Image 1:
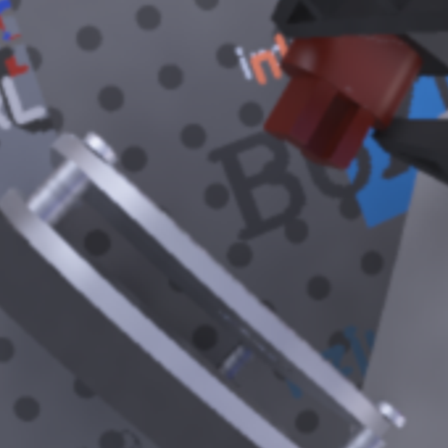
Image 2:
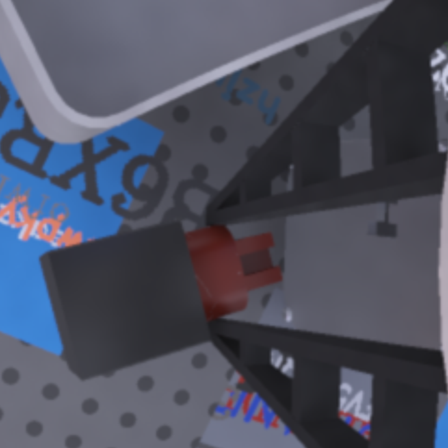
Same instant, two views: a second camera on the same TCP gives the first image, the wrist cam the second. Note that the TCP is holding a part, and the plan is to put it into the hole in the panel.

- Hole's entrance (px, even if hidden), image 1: (268, 328)
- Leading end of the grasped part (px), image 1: (302, 149)
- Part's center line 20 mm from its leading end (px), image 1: (355, 57)
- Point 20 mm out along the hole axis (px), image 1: (346, 238)
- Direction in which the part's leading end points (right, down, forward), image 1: [-0.50, 0.84, -0.19]
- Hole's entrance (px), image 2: (382, 212)
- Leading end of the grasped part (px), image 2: (266, 257)
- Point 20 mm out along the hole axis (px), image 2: (320, 211)
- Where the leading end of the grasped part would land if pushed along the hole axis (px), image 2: (354, 255)
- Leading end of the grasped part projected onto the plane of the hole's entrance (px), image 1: (195, 268)

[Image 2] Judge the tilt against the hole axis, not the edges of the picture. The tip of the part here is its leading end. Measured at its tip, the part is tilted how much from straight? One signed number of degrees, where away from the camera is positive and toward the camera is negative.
+3°

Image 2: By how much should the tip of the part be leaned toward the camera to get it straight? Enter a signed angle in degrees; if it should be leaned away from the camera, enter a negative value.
3°

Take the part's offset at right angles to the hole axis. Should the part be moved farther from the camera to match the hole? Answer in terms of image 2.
No

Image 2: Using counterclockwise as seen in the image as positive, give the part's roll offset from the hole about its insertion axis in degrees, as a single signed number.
10

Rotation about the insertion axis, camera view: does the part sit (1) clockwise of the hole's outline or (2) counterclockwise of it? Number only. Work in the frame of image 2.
2

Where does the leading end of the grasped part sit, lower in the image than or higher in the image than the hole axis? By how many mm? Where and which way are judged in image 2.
Lower, 12.2 mm

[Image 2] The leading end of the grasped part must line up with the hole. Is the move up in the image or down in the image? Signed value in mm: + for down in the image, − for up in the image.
-12.2

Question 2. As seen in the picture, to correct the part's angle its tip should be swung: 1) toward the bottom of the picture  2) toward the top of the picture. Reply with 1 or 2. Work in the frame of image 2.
1

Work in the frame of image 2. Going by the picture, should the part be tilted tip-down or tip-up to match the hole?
tip-down

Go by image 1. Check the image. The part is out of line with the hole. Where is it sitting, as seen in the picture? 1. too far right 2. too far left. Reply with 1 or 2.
2

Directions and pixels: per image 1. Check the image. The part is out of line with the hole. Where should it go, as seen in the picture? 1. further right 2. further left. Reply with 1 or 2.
1
